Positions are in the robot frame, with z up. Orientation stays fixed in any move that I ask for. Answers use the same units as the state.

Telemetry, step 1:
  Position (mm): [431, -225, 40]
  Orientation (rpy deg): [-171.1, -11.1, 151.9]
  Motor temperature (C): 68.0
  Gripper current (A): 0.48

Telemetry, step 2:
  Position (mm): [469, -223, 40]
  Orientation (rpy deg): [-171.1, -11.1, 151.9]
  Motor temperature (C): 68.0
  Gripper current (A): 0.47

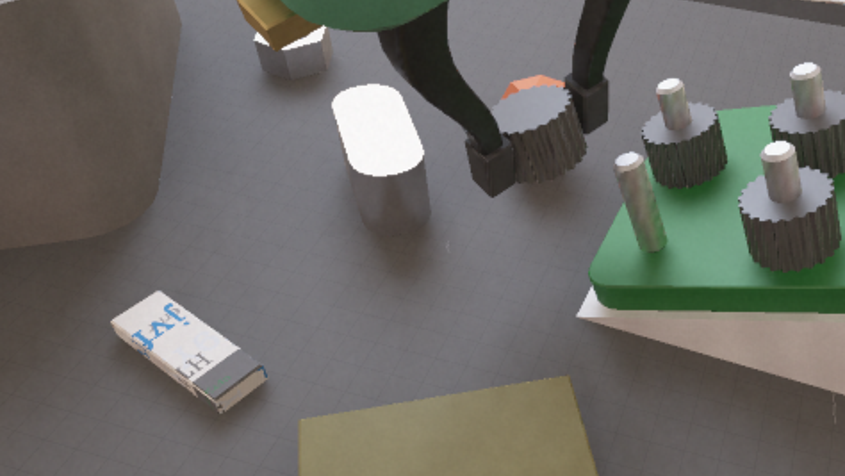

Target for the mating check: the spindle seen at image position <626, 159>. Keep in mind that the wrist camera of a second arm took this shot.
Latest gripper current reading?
0.47 A

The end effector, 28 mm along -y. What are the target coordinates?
[469, -251, 40]
